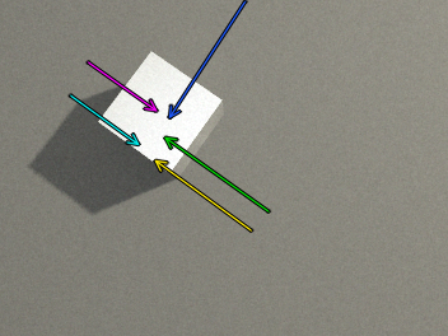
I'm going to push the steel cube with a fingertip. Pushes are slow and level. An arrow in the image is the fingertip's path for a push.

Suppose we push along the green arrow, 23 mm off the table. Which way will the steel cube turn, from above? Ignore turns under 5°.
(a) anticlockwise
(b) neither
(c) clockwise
c
